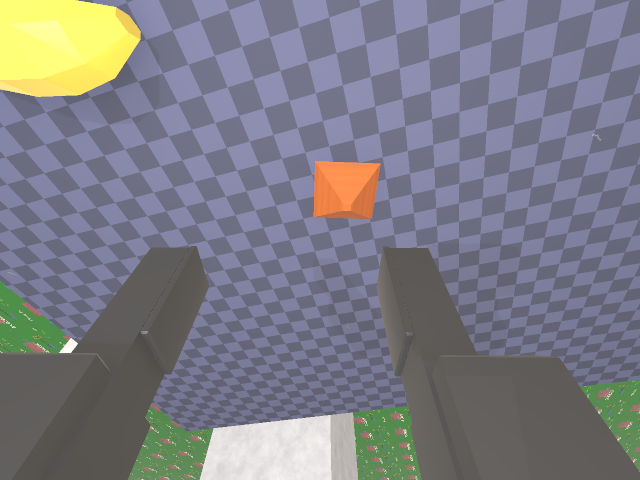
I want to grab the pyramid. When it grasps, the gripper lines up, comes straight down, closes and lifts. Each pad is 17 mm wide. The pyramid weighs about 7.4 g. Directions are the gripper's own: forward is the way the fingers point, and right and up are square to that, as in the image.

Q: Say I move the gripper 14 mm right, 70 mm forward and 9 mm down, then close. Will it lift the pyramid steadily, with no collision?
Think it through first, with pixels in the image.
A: Open fingertips: (277, 191) and (384, 191)
Their height above the table: 12 mm
Way in: clear.
The fingers overlap it by 5 mm from their tips.
They meet a corner or a slope.
That's too steep for friction to hold.
Answer: No
